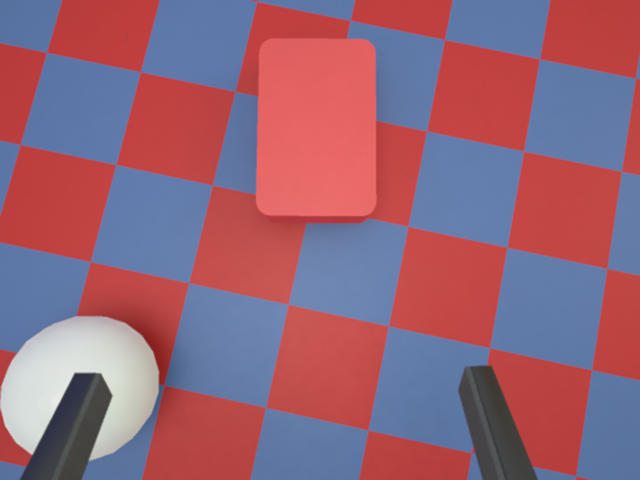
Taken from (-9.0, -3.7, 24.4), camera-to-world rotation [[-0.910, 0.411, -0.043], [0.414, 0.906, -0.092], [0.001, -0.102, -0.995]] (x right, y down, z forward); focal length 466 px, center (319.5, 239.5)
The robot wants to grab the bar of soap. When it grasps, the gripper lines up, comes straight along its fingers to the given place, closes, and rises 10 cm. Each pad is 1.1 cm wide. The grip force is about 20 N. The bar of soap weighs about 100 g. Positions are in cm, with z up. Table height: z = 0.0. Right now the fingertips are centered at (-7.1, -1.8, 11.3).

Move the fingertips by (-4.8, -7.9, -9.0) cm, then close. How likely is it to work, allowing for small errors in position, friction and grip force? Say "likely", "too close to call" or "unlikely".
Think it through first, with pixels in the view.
Open fingertips: (222, 151) and (421, 148)
Their height above the table: 2.3 cm
Way in: clear.
The fingers overlap it by 1.0 cm from their tips.
Width at the pads: 5.6 cm
Once gripped, the pads press on it head-on.
Weight: about 100 g
Center of mass: (316, 134)
The pads can hold that.
Answer: likely
